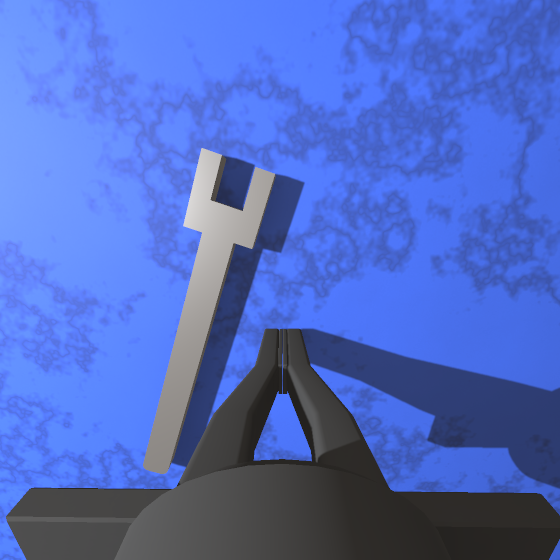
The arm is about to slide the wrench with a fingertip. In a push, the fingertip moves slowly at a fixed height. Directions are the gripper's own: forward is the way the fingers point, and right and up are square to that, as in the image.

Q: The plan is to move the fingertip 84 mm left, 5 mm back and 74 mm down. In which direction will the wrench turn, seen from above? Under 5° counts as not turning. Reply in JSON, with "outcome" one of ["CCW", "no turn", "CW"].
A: {"outcome": "CW"}
